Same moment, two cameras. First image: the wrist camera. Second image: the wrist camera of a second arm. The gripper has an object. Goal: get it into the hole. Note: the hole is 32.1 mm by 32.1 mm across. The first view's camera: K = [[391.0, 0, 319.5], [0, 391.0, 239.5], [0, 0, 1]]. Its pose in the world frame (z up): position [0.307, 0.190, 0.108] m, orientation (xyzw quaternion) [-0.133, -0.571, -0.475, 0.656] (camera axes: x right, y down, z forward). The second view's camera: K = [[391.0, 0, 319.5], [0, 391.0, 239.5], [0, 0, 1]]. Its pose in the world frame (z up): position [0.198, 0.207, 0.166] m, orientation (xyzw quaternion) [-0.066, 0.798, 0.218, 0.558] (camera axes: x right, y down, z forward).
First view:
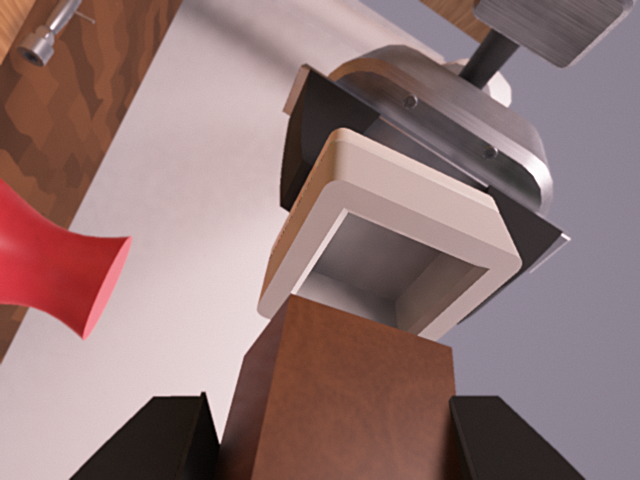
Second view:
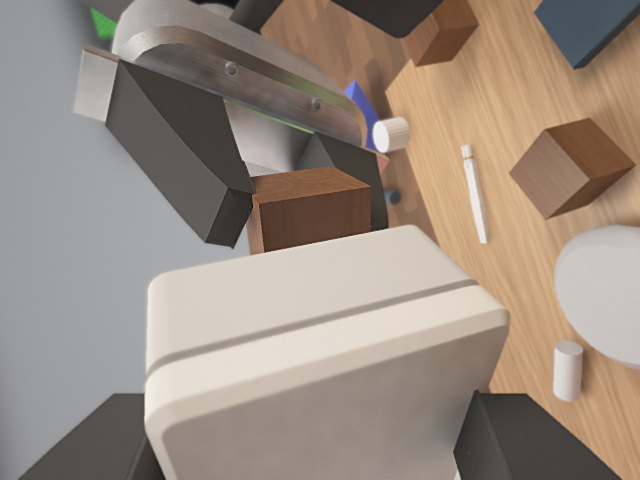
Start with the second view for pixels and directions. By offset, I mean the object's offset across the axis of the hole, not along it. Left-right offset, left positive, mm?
-13 mm
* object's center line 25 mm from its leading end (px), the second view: [291, 217]
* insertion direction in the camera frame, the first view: [0.07, -0.65, 0.76]
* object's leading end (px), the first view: [337, 351]
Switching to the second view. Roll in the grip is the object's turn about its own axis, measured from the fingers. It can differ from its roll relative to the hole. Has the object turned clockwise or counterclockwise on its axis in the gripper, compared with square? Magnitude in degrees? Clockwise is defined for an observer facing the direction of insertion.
clockwise, 23.7°
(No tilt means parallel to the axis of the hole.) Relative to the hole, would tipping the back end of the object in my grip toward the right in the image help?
Yes
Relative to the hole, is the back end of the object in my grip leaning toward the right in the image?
No
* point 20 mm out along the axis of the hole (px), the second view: [276, 284]
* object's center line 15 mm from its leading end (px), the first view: [326, 444]
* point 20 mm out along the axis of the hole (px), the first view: [381, 366]
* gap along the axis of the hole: 24 mm
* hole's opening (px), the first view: [377, 290]
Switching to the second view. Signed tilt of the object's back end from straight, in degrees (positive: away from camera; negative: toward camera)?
+9.5°
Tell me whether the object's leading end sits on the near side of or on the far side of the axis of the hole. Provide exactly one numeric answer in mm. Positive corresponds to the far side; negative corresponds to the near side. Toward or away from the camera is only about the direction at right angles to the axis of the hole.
-1
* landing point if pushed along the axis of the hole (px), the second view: [360, 313]
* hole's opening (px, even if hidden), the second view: [302, 346]
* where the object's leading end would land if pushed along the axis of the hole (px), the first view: [341, 259]
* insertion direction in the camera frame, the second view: [0.33, 0.52, -0.79]
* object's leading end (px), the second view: [320, 248]
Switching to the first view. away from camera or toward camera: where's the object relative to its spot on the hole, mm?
toward camera, 10 mm
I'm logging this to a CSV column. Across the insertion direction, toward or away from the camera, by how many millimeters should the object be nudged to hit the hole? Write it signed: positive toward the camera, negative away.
-10
